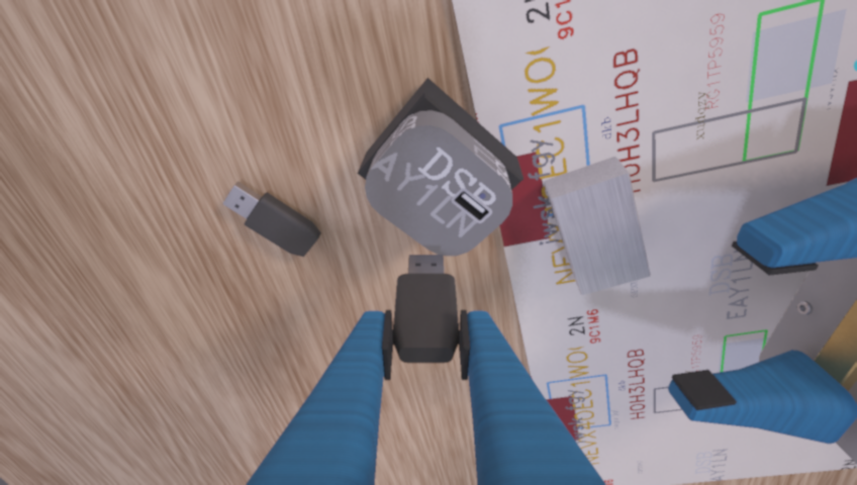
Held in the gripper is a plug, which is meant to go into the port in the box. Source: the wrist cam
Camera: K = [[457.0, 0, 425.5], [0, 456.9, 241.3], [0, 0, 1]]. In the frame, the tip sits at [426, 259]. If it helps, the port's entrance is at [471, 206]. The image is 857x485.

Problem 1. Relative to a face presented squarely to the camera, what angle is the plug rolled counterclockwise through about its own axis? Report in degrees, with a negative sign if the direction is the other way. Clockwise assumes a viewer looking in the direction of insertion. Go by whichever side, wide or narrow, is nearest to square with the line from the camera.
0.0

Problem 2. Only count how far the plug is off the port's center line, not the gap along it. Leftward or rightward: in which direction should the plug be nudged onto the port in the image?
Rightward

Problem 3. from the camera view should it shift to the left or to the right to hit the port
to the right

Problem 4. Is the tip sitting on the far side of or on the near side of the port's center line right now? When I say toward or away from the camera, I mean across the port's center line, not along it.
Far side

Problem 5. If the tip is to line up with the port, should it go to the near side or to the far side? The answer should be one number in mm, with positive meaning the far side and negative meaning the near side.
-15.9

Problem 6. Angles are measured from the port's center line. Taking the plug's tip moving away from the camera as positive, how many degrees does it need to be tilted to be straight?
3.6°

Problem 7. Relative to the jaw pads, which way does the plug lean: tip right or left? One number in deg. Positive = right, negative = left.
0.0

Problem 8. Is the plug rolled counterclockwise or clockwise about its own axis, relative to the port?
Counterclockwise

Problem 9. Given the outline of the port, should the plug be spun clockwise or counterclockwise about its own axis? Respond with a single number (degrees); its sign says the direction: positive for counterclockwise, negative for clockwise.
-40.0

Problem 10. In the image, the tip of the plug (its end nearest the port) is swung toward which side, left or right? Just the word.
left

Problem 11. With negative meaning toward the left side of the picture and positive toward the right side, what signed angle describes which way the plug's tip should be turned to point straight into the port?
+2.8°
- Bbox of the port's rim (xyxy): [453, 190, 490, 221]
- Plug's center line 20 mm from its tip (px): [426, 299]
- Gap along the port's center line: 9.9 mm
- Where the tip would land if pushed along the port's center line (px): [427, 244]
